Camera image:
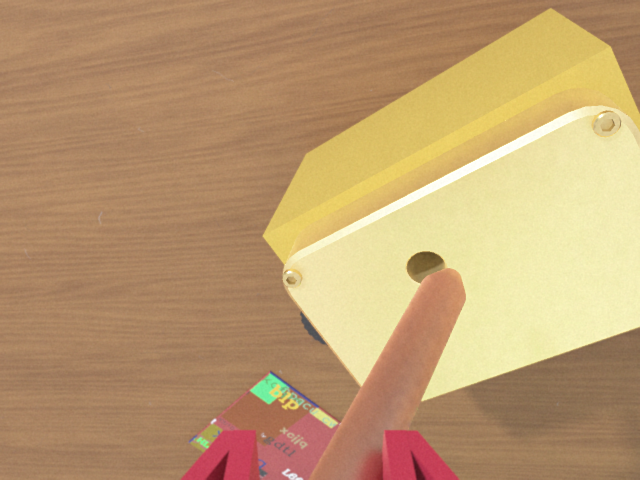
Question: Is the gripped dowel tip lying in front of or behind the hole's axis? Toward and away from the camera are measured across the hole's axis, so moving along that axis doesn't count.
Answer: In front

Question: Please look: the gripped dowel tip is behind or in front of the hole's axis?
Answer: In front

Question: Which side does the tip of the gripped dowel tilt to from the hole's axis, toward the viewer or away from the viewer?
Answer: Toward

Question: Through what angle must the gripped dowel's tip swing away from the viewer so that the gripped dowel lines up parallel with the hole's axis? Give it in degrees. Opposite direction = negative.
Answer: 2

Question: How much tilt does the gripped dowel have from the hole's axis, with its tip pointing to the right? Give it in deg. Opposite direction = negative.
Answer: 18

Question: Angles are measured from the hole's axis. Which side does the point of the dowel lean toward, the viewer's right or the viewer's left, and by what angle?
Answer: The viewer's right, 18°
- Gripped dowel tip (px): (450, 277)
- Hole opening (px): (426, 268)
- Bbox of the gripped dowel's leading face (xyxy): [439, 268, 461, 286]
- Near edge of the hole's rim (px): (425, 252)
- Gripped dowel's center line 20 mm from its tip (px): (417, 343)
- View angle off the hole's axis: 32°
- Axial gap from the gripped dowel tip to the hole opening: 35 mm
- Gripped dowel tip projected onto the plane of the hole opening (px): (445, 200)
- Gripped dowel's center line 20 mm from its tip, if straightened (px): (455, 345)
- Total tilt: 18°
